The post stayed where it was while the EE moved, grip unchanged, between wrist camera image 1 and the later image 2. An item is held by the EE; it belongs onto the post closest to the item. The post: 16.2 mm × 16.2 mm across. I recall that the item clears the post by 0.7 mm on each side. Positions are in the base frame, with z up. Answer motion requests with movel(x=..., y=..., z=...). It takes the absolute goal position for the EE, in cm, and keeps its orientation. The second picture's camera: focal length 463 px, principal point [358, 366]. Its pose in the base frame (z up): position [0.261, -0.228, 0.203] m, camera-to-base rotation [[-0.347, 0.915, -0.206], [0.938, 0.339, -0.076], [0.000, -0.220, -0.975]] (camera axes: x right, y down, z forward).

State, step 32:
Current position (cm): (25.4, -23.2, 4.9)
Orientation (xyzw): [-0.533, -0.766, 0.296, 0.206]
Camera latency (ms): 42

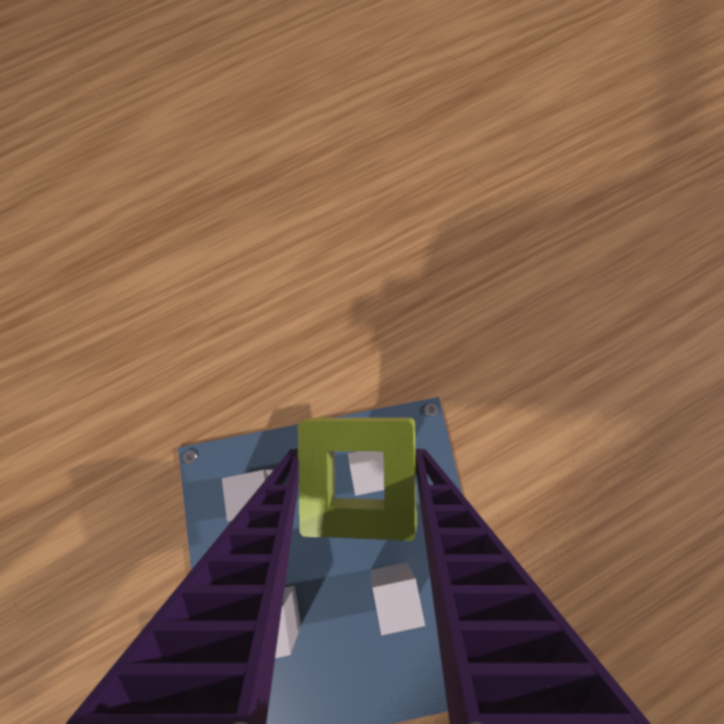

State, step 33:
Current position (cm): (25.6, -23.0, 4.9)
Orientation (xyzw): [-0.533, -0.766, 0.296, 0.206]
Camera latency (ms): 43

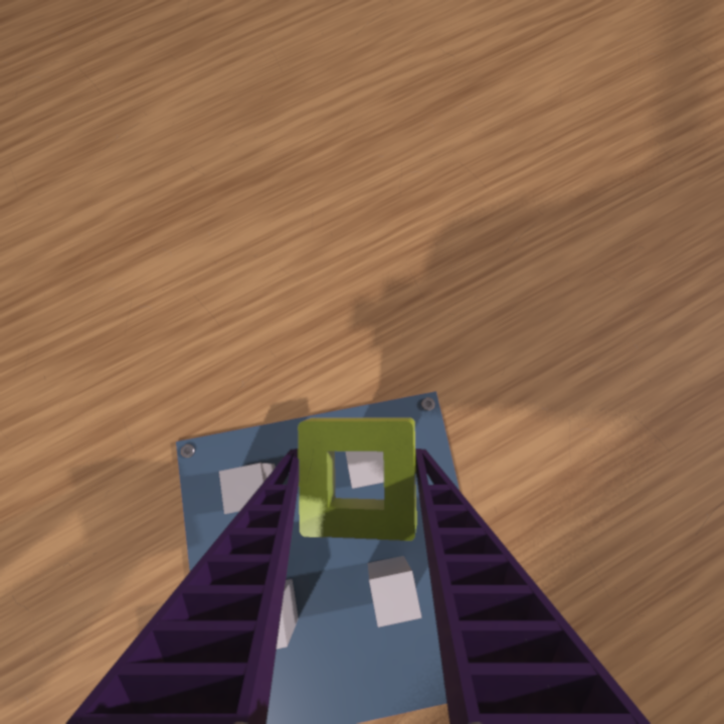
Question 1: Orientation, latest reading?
[-0.533, -0.766, 0.296, 0.206]
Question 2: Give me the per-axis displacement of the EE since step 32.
(0.2, 0.2, 0.0)
